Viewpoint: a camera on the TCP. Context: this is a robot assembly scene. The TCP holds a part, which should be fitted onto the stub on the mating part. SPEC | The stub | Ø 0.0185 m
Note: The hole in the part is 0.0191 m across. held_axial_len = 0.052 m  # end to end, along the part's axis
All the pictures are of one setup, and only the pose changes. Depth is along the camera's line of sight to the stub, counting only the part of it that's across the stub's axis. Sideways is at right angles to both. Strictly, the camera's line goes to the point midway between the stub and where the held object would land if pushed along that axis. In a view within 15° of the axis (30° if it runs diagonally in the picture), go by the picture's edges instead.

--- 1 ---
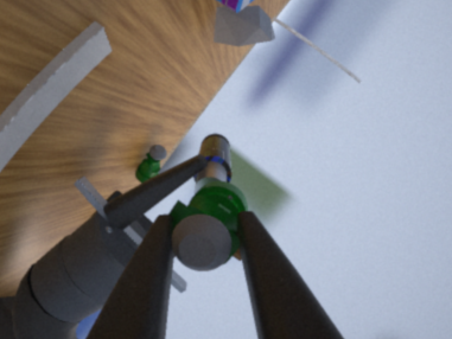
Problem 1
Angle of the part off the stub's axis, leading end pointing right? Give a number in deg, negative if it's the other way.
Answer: 8
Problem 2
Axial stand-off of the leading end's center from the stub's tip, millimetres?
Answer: 20 mm

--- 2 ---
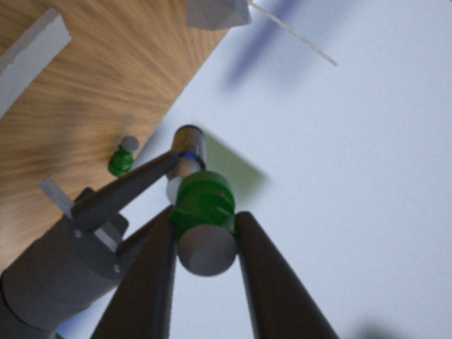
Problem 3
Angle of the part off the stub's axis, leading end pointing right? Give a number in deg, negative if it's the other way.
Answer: 0
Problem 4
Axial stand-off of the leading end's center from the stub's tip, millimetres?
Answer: 6 mm

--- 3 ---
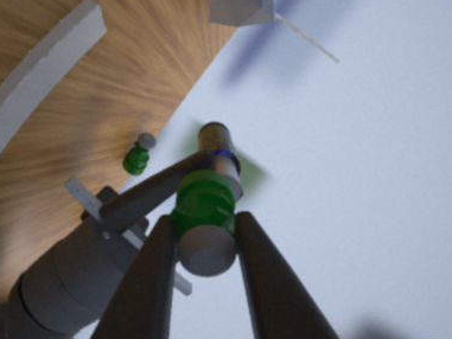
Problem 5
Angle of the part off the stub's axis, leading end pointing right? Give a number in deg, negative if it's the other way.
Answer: 0
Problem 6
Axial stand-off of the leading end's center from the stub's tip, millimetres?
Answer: 3 mm

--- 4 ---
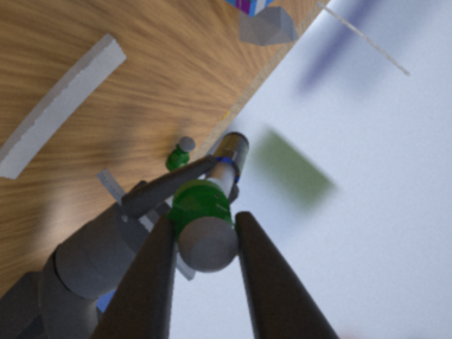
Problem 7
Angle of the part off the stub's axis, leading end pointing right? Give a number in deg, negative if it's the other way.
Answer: -13
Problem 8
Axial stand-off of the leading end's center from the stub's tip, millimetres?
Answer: 31 mm

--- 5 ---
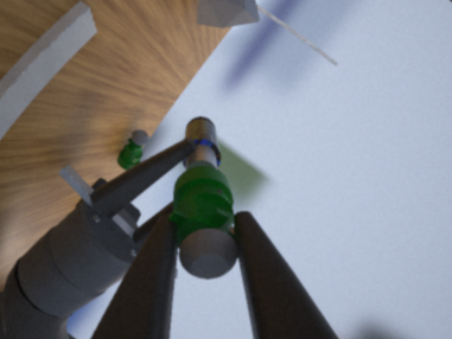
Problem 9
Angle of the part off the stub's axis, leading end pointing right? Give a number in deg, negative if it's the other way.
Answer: -2
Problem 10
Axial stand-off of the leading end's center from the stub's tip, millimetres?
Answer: 19 mm

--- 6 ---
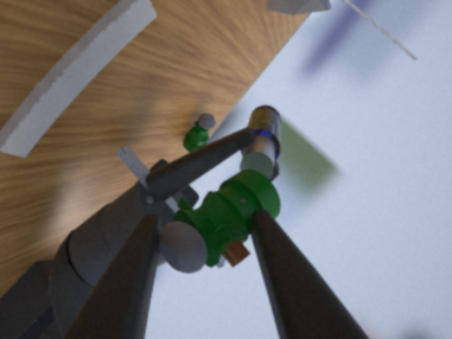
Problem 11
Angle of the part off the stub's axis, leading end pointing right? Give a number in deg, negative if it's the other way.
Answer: 33
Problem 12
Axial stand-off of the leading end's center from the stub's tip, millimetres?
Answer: 24 mm

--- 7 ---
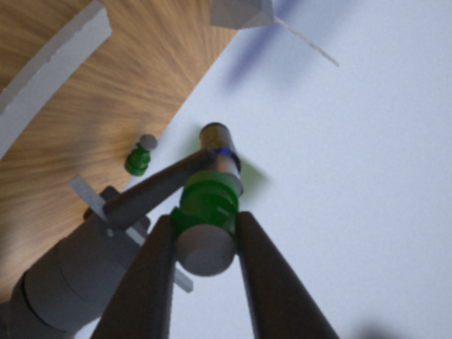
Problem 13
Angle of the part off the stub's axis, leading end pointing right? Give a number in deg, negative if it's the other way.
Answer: 4
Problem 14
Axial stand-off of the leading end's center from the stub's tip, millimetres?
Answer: 8 mm

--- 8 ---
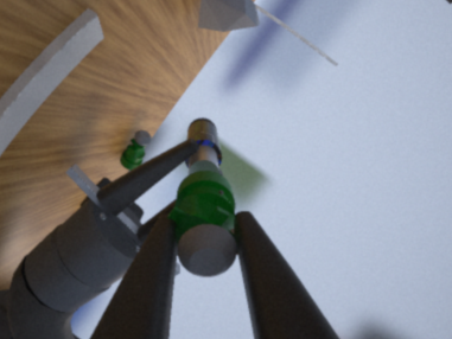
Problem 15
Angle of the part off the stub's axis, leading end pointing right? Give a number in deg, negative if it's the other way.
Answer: 0
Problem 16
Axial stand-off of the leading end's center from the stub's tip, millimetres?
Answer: 27 mm
